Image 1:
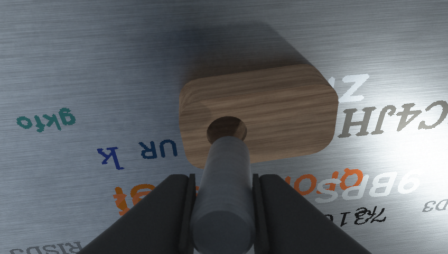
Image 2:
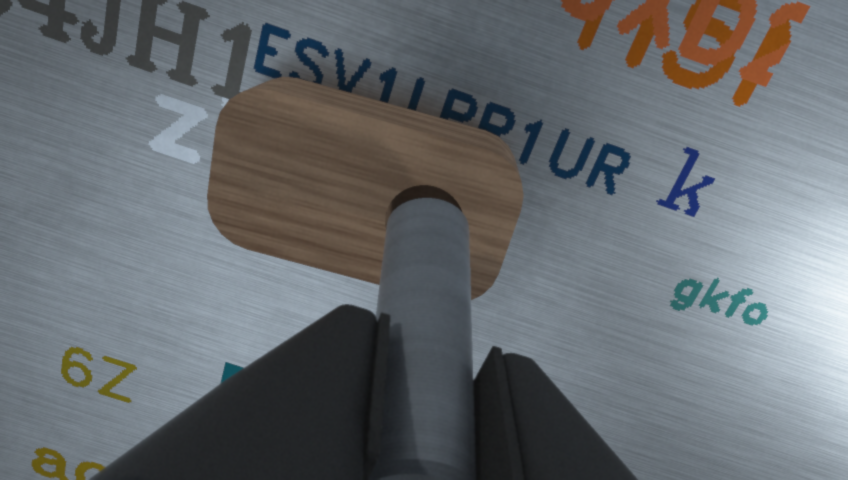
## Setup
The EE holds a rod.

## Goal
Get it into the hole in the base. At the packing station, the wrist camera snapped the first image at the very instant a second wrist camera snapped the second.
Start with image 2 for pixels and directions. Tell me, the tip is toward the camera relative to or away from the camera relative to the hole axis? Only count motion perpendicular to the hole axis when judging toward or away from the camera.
toward
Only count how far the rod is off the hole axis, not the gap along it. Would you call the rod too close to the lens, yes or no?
Yes
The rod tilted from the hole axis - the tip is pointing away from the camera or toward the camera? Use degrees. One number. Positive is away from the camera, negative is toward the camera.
-21
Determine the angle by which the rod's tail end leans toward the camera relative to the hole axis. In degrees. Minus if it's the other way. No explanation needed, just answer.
-21
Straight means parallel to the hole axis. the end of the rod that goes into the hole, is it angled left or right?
left
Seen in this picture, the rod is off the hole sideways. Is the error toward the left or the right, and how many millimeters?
Toward the right, 0.8 mm
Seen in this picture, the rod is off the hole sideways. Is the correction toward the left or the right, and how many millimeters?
Toward the left, 0.8 mm
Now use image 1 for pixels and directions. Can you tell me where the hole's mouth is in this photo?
[226, 133]
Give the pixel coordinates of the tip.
[229, 154]
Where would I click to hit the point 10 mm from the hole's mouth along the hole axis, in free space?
[229, 147]
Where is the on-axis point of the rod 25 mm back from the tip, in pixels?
[226, 180]
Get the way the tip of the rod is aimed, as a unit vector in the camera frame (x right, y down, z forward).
[0.05, -0.27, 0.96]
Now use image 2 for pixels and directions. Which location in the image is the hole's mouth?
[424, 223]
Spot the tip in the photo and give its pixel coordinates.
[428, 225]
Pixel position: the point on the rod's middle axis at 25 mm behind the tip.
[423, 319]
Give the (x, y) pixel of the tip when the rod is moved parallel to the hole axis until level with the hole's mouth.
[430, 209]
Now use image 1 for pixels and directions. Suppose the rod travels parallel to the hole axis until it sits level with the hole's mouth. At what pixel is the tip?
[226, 139]
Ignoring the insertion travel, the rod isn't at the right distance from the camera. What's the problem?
It's too far from the camera.
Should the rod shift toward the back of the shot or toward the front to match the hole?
Toward the front
